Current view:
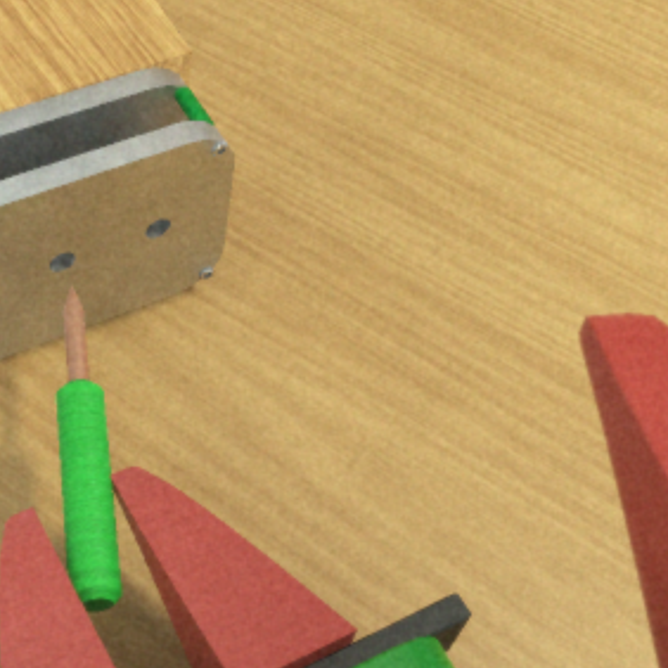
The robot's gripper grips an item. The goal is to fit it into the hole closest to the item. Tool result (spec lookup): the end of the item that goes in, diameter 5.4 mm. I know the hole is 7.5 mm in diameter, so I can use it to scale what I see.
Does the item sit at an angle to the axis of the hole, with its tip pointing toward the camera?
No

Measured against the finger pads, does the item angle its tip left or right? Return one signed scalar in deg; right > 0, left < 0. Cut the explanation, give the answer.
+20
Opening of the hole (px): [62, 262]
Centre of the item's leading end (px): [71, 286]
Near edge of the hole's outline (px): [58, 255]
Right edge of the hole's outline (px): [74, 255]
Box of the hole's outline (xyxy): [49, 252, 75, 271]
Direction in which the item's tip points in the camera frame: [-0.11, -0.79, 0.60]

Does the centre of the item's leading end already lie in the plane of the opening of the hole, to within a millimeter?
No
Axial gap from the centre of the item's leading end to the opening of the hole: 7.8 mm
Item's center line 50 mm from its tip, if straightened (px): [153, 438]
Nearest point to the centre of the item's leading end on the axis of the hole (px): [74, 283]
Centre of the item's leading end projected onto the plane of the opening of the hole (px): [59, 265]
